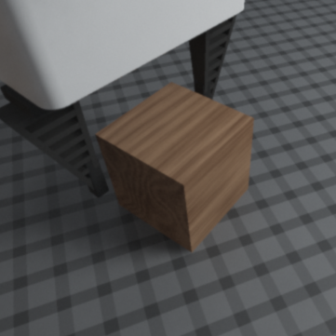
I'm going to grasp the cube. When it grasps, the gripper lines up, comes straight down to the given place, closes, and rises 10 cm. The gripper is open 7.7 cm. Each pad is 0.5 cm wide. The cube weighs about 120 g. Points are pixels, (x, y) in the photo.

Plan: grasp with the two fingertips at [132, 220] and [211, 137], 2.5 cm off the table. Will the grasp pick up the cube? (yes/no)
yes
